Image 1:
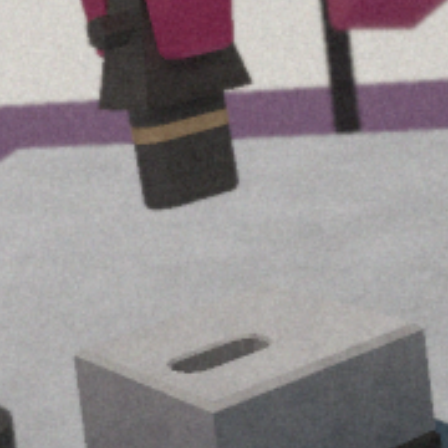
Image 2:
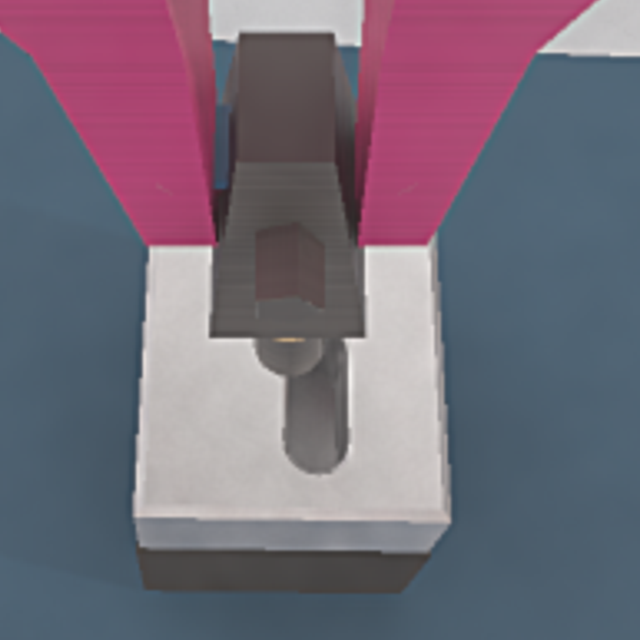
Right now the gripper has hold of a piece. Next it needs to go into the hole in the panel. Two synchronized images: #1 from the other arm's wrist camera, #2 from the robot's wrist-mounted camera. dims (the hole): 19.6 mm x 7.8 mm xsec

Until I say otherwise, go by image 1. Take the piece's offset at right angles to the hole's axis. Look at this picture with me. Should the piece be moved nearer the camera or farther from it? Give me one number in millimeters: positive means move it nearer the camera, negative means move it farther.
+5.8 mm
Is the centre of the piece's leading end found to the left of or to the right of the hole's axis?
left
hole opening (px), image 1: [219, 352]
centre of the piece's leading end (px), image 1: [192, 197]
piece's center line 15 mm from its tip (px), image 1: [178, 113]
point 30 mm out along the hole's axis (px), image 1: [198, 183]
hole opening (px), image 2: [318, 394]
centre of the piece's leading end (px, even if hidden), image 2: [289, 295]
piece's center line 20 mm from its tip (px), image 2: [288, 214]
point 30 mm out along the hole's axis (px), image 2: [341, 304]
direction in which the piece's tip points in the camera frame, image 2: [0.00, 0.45, 0.89]
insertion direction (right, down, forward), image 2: [-0.07, 0.45, 0.89]
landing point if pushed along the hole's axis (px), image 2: [276, 374]
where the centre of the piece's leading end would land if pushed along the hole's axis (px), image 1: [211, 341]
